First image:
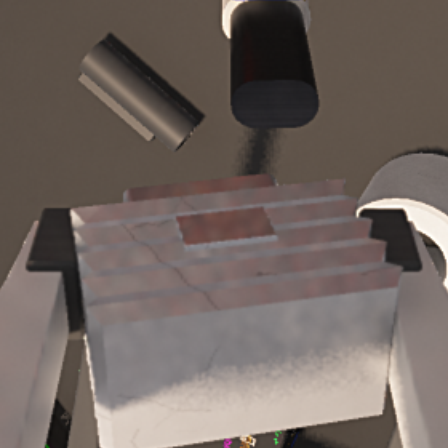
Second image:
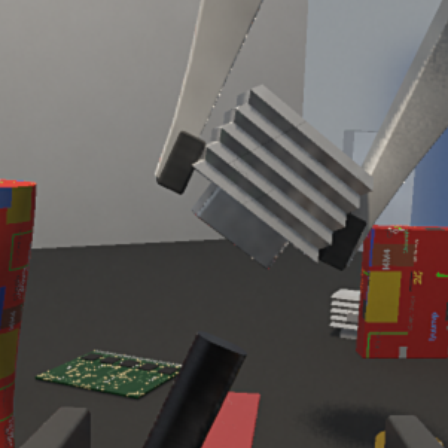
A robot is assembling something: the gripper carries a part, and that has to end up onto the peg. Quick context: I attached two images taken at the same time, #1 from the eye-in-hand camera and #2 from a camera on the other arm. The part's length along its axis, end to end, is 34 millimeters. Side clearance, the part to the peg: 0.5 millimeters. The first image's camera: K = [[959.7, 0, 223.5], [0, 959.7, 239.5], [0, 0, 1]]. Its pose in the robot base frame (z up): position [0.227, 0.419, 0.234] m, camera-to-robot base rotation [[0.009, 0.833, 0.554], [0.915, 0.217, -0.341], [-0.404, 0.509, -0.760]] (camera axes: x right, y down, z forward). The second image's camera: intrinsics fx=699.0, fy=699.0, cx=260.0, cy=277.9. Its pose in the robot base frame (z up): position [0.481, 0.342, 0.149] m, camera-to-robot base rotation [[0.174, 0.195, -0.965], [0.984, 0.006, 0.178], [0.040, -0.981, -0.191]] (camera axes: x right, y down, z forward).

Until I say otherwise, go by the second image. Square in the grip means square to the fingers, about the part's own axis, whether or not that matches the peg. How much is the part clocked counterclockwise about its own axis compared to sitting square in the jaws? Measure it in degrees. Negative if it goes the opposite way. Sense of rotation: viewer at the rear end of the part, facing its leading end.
0
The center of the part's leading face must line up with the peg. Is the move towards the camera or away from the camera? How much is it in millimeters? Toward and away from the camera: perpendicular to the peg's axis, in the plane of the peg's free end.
away, 9.7 mm
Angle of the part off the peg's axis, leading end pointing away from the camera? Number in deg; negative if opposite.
-3
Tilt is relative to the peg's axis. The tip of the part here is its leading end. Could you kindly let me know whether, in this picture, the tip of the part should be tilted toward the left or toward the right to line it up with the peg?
The tip should be tilted toward the right.
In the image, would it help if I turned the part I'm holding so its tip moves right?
Yes
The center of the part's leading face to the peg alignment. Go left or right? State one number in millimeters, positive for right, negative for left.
10.5
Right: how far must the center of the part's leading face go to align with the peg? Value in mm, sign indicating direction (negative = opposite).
10.5
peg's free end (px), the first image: (275,104)
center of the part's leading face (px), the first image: (200,227)
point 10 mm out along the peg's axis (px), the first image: (277,131)
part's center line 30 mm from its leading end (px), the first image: (245,353)
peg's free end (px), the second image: (222,342)
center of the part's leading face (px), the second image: (228,239)
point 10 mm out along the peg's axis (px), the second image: (238,310)
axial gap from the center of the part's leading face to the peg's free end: 27.0 mm
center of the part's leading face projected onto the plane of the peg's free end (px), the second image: (183,332)
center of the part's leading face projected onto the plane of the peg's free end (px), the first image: (203,143)
